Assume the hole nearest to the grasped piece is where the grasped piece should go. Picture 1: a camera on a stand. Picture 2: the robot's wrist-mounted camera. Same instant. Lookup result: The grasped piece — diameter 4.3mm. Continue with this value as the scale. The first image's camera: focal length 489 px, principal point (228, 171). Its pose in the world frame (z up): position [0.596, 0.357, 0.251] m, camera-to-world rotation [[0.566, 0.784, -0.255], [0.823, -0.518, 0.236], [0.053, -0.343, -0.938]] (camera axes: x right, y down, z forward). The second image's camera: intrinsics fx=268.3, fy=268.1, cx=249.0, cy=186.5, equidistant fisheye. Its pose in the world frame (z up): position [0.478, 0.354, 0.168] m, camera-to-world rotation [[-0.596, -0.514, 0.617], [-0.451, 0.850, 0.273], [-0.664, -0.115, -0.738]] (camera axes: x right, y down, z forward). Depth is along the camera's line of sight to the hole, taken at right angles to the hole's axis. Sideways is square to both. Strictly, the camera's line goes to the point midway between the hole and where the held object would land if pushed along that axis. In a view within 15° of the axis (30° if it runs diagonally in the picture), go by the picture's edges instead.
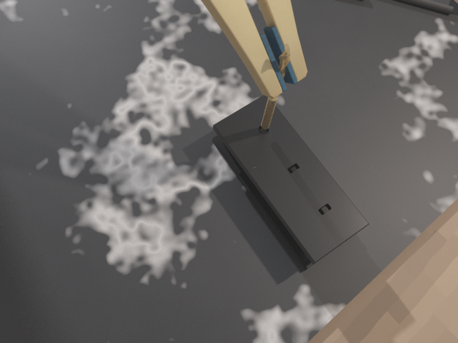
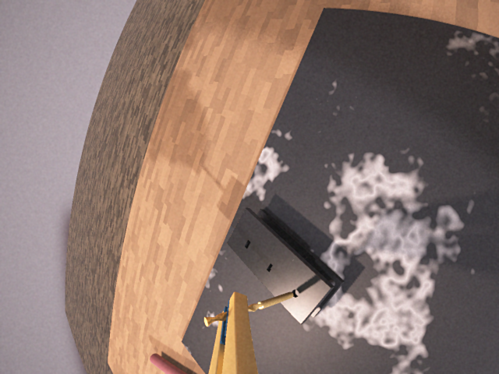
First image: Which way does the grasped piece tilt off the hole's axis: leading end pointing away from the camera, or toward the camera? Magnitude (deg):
0°
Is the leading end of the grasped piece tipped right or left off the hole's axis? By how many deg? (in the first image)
0°
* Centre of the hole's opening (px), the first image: (263, 129)
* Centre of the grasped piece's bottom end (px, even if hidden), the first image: (265, 125)
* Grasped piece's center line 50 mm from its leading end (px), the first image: (279, 73)
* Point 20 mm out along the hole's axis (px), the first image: (268, 111)
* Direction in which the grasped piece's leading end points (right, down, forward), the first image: [-0.05, 0.34, 0.94]
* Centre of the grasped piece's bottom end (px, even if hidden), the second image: (290, 294)
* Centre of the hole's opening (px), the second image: (295, 293)
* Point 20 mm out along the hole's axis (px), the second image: (276, 300)
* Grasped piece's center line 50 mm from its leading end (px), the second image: (234, 313)
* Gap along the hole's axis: 5 mm
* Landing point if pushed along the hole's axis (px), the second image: (294, 293)
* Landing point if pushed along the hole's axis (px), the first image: (263, 129)
